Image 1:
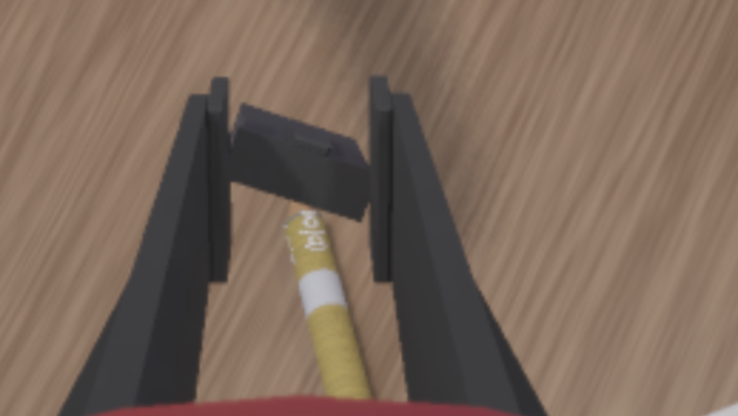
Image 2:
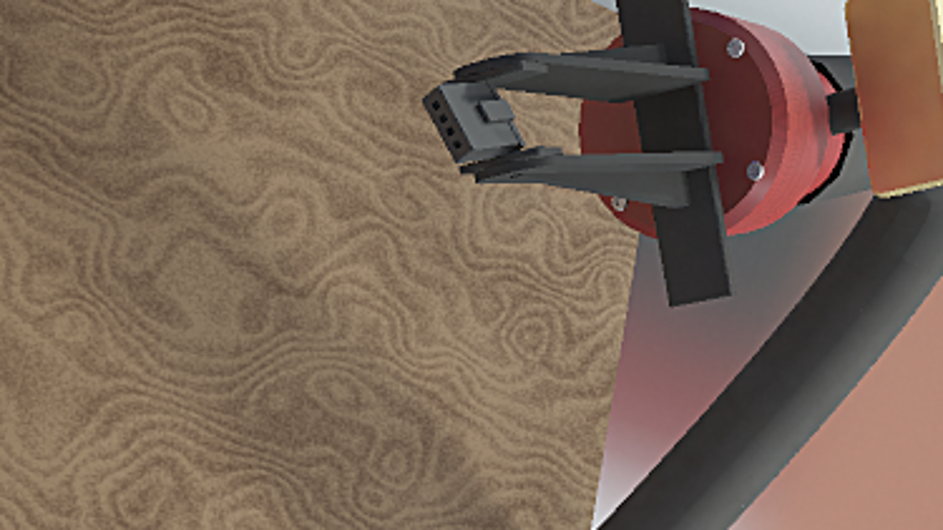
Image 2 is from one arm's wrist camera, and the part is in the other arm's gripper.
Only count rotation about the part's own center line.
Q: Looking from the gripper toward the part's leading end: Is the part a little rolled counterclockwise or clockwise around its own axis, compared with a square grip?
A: clockwise

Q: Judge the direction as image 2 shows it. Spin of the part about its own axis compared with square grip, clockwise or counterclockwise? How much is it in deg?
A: counterclockwise, 19.0°
